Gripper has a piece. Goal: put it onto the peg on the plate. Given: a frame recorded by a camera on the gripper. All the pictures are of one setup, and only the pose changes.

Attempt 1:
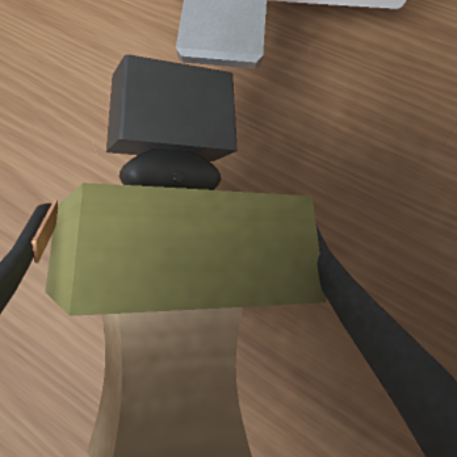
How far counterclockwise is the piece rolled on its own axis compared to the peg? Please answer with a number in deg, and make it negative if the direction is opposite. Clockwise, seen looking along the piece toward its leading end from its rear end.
-27

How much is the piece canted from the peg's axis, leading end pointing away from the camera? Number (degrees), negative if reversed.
0

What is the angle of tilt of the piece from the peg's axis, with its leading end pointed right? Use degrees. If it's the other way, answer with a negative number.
-8

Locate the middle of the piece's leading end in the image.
(172, 73)

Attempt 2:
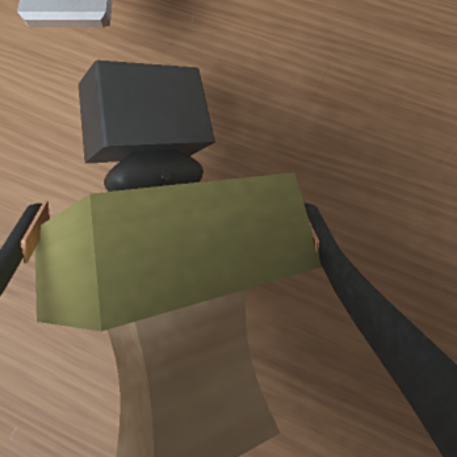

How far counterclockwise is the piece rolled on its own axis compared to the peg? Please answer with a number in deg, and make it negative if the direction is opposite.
-30

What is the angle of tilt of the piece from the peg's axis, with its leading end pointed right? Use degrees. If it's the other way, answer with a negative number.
-10

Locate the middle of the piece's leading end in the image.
(139, 75)
